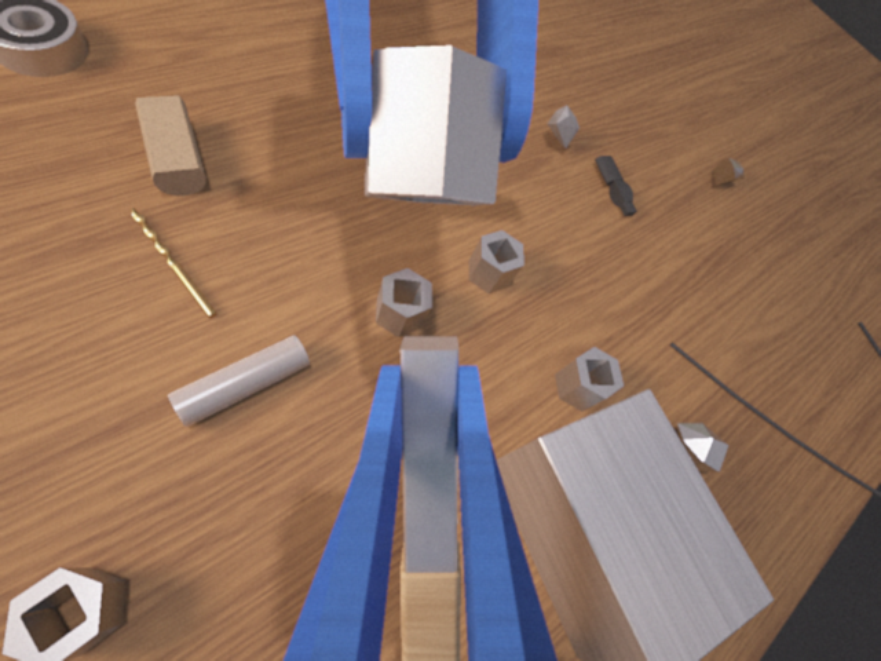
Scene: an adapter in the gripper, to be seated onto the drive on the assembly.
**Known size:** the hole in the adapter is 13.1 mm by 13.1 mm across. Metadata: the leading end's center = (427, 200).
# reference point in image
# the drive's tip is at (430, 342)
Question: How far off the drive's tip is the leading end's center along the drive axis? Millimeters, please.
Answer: 30.7 mm
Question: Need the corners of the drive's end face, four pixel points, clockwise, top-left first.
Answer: (404, 336), (457, 336), (459, 350), (399, 350)
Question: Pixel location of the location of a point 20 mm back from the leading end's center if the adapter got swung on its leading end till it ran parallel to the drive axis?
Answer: (426, 85)
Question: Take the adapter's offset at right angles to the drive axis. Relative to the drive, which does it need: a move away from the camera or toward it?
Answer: away
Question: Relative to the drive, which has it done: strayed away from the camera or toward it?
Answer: toward
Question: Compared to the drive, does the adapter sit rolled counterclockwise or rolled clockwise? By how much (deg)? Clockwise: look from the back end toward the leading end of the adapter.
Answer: clockwise, 18°
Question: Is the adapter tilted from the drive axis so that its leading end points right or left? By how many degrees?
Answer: left, 4°
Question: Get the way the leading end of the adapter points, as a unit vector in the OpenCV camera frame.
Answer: [-0.07, 0.97, 0.22]
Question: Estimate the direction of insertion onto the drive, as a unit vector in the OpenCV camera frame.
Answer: [0.00, 0.98, 0.22]
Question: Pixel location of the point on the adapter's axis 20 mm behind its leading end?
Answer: (434, 85)
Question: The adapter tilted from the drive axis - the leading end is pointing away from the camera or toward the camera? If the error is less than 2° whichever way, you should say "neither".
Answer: neither
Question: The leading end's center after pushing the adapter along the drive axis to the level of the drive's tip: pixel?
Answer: (428, 356)
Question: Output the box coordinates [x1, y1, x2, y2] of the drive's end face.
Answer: [399, 336, 459, 350]
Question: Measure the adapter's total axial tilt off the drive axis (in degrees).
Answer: 4°
